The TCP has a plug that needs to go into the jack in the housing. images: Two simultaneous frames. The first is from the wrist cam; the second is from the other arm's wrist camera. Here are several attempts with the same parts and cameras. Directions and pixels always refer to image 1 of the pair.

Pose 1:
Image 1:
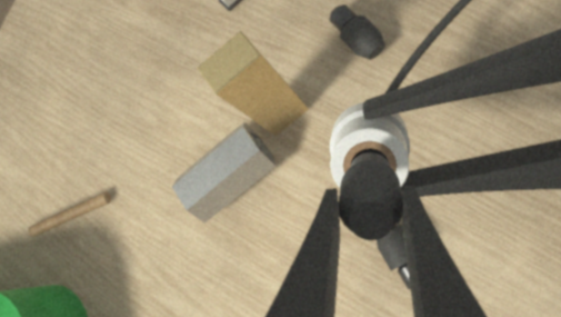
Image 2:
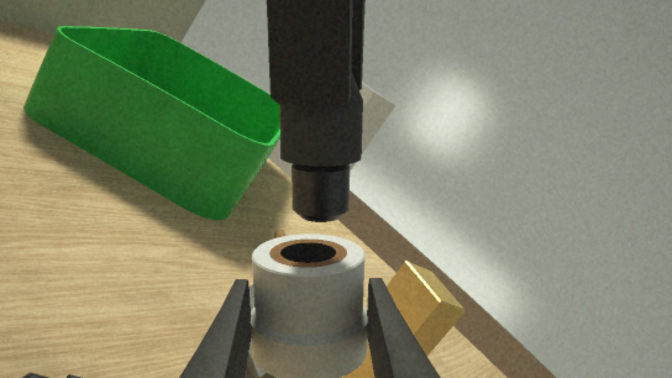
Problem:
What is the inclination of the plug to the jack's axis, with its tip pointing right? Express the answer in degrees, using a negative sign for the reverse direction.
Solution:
-1
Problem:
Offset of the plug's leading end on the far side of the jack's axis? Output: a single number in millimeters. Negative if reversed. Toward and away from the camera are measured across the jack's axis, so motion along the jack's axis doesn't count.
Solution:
-3.0
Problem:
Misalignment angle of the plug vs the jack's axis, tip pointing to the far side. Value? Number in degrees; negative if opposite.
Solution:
1
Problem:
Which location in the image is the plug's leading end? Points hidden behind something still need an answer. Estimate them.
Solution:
(369,169)

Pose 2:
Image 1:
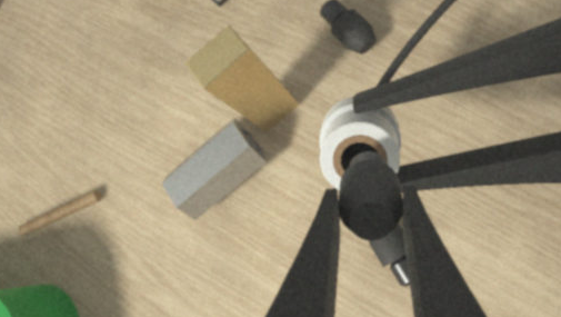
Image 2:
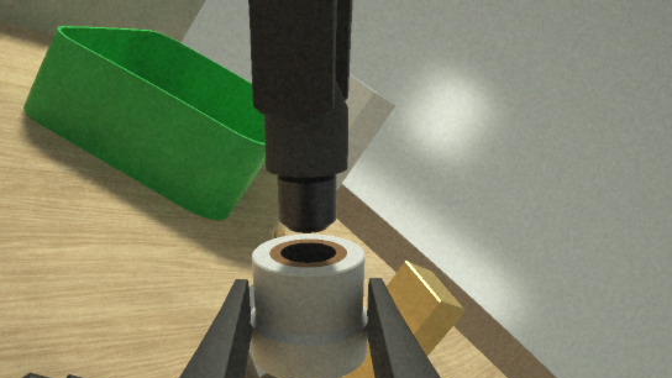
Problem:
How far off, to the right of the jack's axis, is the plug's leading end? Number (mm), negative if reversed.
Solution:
2.8
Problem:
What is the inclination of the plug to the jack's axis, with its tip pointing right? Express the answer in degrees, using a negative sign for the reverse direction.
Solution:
-1
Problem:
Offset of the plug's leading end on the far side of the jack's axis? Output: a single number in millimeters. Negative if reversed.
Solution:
-0.6
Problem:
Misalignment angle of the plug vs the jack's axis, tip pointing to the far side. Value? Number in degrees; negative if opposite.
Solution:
0
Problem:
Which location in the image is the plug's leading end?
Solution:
(368,168)
